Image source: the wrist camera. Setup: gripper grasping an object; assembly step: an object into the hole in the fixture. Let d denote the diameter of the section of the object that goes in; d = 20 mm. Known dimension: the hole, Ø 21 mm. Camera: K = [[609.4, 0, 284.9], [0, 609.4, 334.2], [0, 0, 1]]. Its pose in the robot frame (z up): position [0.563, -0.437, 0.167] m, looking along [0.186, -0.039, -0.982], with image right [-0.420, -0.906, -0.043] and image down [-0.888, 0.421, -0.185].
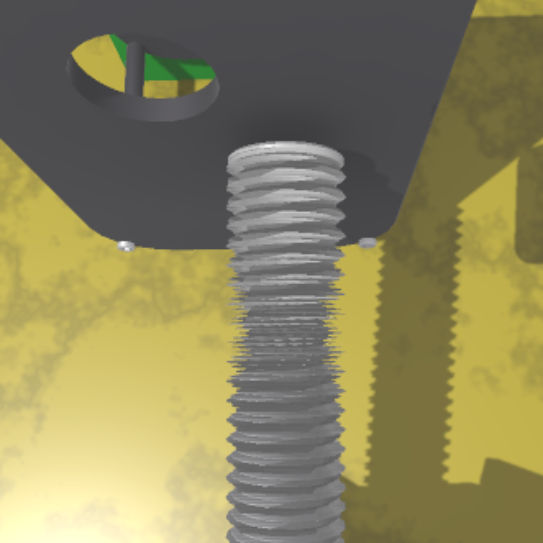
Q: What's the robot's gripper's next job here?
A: Swing the object's rear end 11° towards the camera, pivoting on its tip. Move the object 22 mm left and 13 mm towards the camera. Then guide it straight in.
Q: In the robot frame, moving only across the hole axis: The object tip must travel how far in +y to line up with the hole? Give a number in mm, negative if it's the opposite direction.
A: 18
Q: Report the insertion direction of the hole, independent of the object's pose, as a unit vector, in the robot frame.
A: [0.91, -0.42, 0.00]
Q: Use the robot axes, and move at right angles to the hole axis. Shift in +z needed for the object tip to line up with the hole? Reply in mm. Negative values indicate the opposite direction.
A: 16
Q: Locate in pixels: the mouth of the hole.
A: (144, 82)
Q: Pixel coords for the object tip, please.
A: (285, 158)
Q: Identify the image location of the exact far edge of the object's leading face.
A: (279, 172)
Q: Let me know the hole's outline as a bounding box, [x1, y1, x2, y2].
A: [66, 33, 218, 121]
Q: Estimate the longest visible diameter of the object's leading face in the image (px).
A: 110 px
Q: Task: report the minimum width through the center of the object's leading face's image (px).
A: 31 px
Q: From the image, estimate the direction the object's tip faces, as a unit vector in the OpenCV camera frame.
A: [0.00, -1.00, -0.01]
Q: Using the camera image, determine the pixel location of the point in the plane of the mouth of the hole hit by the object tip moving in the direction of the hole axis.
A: (285, 137)
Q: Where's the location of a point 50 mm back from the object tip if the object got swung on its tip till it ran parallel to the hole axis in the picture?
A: (285, 467)
